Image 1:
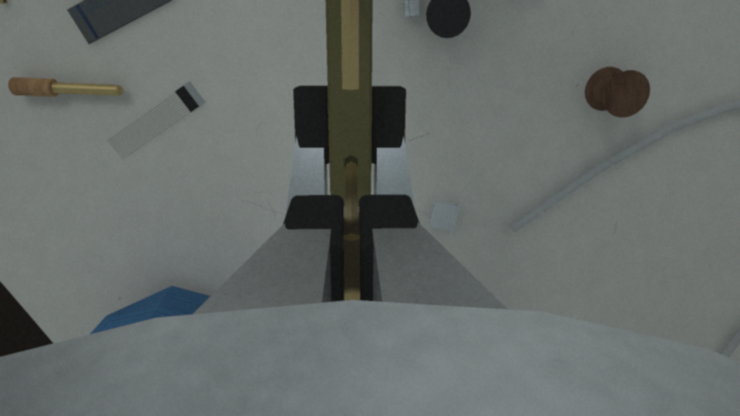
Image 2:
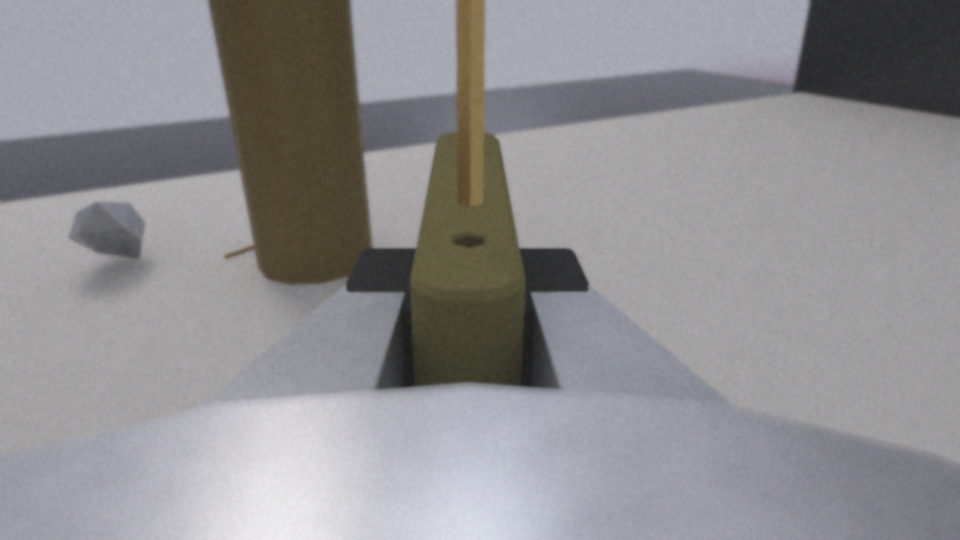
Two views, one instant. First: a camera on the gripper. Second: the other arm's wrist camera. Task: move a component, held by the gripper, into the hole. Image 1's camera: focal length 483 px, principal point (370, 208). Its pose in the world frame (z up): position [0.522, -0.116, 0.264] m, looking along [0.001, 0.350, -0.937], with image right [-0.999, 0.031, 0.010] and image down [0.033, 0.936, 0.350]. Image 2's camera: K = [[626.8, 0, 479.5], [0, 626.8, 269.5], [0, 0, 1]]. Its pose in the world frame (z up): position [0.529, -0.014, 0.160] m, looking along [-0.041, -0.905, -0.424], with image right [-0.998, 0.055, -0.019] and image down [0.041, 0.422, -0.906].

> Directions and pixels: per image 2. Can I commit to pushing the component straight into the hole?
Yes. It's lined up and straight, so slide it straight in.
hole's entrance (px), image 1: (351, 163)
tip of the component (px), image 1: (351, 166)
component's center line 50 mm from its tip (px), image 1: (351, 245)
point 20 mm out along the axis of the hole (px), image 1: (351, 185)
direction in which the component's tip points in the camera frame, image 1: [-0.04, -0.35, 0.93]
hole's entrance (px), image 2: (469, 239)
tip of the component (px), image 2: (470, 203)
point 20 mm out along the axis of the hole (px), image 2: (470, 57)
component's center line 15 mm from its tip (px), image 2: (470, 63)
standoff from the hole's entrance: 4.3 mm
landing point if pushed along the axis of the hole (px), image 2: (470, 238)
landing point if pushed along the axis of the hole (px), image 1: (351, 162)
